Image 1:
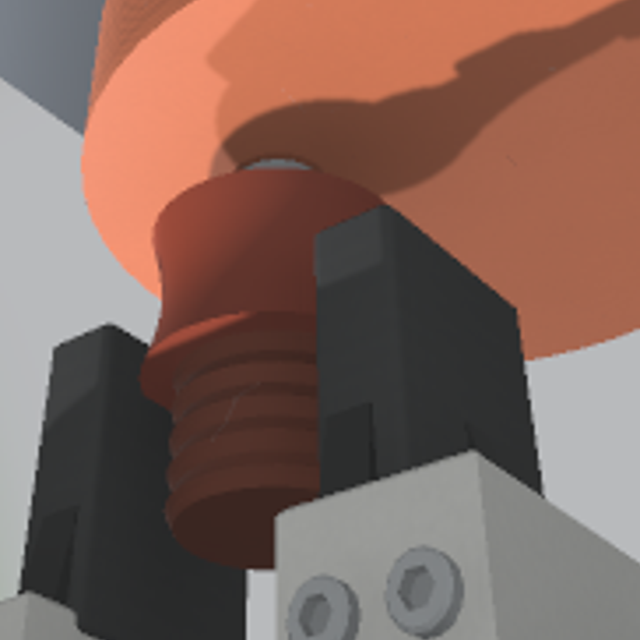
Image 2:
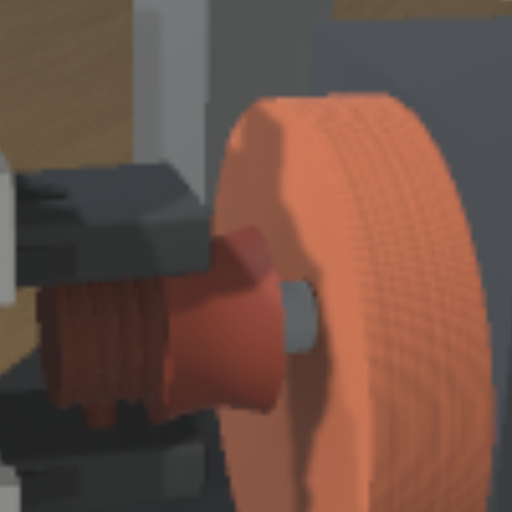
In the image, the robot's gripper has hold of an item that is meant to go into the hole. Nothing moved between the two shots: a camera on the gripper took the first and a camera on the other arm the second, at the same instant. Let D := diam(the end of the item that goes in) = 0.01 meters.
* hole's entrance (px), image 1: [278, 182]
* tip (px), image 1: [278, 186]
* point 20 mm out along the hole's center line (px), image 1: [277, 350]
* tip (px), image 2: [306, 315]
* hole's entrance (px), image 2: [309, 315]
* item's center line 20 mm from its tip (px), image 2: [168, 327]
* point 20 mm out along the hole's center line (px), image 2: [171, 327]
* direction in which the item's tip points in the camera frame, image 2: [0.97, -0.08, 0.21]
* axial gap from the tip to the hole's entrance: 0.5 mm
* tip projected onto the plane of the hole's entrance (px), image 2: [309, 315]
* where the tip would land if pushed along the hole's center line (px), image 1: [278, 182]
